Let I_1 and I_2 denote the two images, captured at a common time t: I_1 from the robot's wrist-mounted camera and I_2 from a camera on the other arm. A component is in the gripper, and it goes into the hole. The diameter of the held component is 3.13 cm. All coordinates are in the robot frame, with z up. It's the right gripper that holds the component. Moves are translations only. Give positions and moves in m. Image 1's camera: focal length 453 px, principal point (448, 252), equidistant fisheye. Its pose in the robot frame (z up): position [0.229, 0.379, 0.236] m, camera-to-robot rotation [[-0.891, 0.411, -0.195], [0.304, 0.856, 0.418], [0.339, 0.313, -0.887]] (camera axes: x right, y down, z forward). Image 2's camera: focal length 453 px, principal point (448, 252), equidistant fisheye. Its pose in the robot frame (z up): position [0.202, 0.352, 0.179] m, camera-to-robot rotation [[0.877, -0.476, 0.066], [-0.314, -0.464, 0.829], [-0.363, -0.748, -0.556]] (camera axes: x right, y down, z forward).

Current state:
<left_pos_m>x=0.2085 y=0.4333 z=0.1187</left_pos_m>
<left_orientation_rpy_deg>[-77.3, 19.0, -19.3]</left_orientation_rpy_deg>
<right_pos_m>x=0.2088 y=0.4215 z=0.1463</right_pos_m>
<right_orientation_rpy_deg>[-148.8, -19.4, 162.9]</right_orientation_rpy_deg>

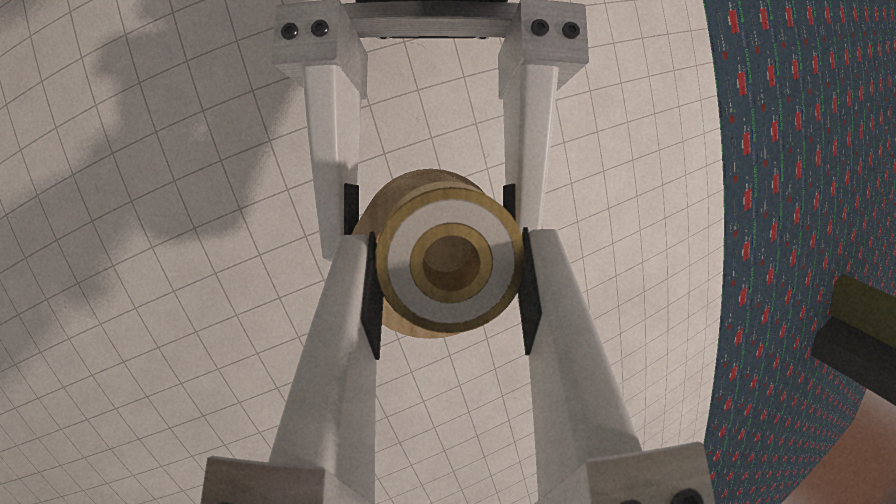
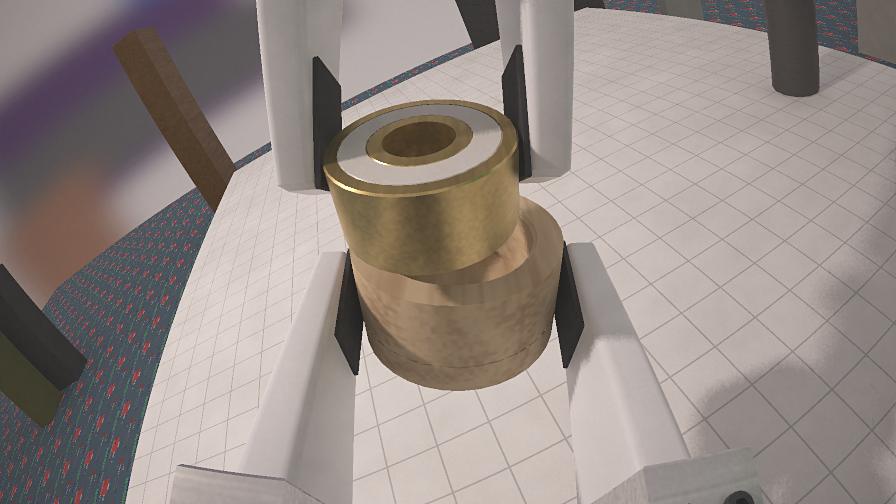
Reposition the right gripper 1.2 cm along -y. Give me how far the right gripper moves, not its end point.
x=0.0000 y=-0.0120 z=0.0000

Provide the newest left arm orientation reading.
[-77.3, 19.0, -19.3]

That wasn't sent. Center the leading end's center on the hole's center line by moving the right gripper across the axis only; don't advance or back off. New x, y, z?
x=0.2158 y=0.4290 z=0.1447
